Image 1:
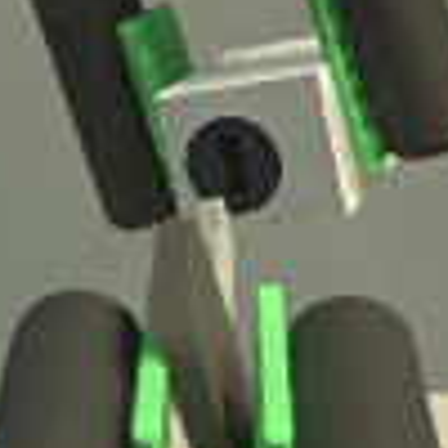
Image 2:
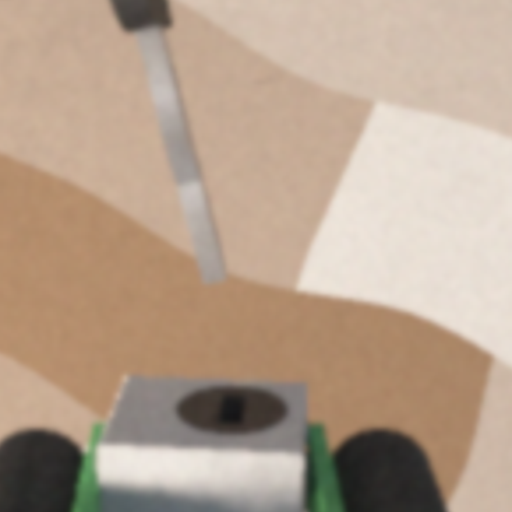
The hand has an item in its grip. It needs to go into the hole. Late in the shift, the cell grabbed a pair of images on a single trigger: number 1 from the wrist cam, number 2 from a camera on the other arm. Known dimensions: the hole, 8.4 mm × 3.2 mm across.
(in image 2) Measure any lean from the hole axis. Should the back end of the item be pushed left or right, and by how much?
Right, 15°

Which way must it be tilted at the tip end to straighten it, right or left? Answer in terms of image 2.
left

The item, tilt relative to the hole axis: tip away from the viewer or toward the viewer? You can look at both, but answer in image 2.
toward

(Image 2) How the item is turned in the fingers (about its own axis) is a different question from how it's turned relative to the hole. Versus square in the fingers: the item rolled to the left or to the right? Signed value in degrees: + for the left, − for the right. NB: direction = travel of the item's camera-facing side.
-18

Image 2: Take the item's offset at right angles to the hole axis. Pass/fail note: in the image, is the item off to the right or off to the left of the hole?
Off to the left

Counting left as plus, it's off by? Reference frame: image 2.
2 mm

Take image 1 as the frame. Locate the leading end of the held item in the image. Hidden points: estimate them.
(213, 207)

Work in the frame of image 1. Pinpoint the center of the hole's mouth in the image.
(232, 165)

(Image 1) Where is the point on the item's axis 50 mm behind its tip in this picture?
(209, 405)

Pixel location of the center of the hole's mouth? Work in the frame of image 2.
(232, 409)

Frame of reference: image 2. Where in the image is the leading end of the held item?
(215, 280)

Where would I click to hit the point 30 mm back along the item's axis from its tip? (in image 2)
(150, 34)

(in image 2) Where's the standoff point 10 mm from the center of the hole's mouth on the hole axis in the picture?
(232, 333)

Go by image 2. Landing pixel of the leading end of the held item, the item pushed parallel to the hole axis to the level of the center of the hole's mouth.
(215, 402)

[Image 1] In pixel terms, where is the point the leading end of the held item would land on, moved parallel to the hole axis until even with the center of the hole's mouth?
(250, 175)
